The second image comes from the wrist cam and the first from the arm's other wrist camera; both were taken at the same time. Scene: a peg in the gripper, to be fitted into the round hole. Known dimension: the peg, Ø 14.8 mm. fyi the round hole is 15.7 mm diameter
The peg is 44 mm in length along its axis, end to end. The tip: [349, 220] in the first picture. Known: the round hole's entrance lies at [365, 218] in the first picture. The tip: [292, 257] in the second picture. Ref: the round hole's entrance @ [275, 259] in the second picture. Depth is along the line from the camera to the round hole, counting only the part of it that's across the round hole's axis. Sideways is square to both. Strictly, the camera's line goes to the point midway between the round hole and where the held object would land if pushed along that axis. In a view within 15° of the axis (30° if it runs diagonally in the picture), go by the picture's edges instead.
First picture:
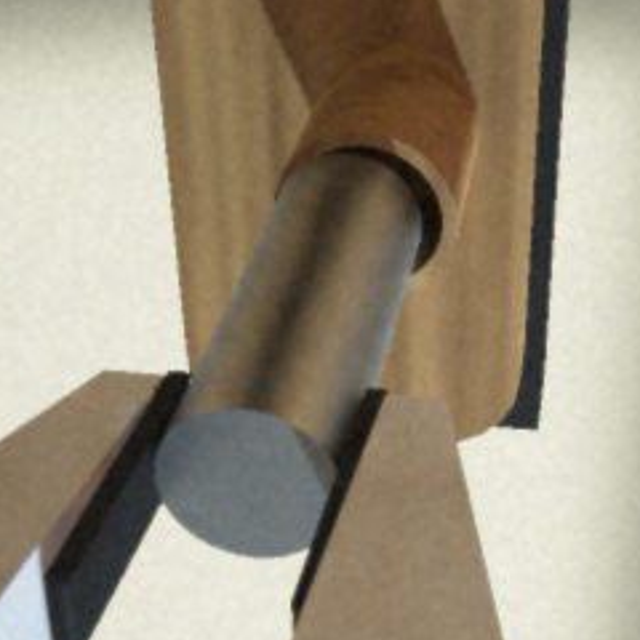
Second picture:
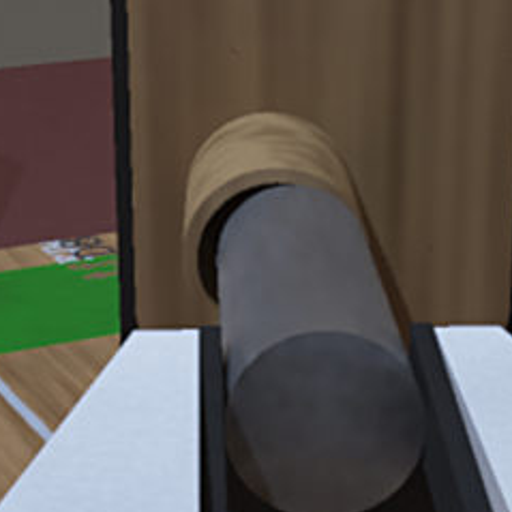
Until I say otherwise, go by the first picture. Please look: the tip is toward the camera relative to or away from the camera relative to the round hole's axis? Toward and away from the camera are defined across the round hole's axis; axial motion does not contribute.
away
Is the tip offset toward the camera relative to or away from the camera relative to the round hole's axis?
away
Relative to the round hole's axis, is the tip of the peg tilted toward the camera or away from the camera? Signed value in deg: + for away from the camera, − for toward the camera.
-1
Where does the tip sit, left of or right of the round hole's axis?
left
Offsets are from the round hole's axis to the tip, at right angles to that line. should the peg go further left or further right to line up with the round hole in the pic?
further right
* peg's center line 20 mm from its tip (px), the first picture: [310, 323]
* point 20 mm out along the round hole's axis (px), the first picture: [330, 317]
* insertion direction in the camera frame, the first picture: [0.05, -0.58, 0.81]
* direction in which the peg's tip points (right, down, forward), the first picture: [0.06, -0.60, 0.80]
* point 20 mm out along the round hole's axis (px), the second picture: [283, 328]
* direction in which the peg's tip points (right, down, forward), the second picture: [0.02, -0.28, 0.96]
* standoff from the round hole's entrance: 0.3 mm
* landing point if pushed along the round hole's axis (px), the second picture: [292, 256]
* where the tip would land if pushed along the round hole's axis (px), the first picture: [350, 218]
